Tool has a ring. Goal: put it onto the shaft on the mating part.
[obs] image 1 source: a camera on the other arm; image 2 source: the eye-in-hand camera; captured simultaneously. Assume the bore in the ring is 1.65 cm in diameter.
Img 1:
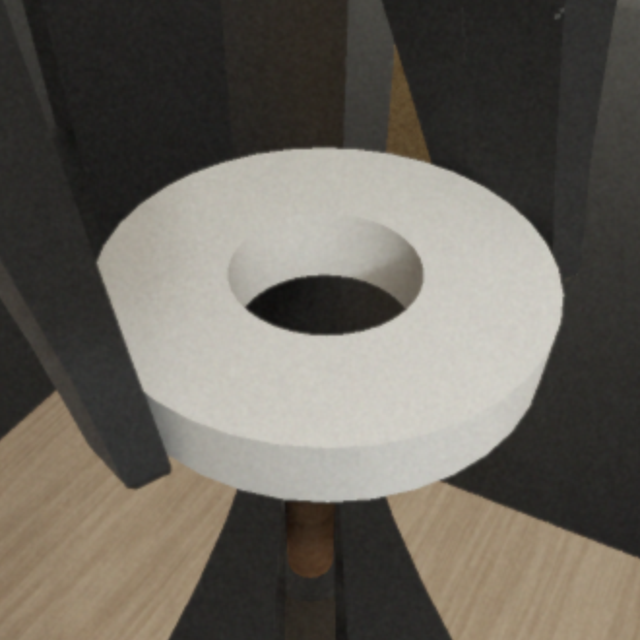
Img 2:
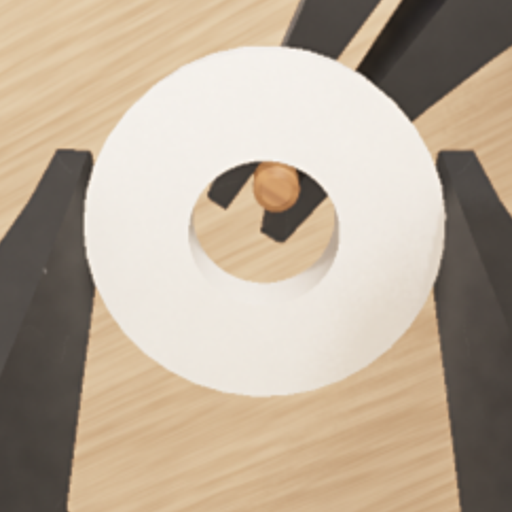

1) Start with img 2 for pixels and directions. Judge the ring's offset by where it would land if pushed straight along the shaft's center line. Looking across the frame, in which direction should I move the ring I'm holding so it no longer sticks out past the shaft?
To the right.
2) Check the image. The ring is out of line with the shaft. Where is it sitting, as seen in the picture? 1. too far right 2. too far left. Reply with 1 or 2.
2
